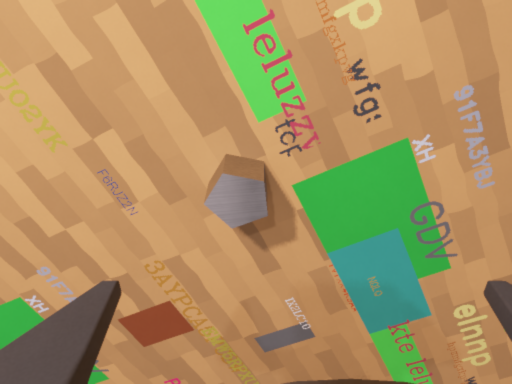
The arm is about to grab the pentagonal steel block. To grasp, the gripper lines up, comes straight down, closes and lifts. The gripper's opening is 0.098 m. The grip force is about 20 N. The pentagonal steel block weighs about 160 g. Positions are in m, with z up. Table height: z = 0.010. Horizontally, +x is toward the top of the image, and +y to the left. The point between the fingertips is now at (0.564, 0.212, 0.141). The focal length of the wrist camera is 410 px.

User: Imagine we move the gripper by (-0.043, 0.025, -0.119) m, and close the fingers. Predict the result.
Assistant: It's held firmly, and lifts cleanly.

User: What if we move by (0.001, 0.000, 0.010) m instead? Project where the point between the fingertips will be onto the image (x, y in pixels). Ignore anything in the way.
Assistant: (304, 312)

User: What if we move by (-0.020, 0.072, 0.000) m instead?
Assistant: (55, 333)
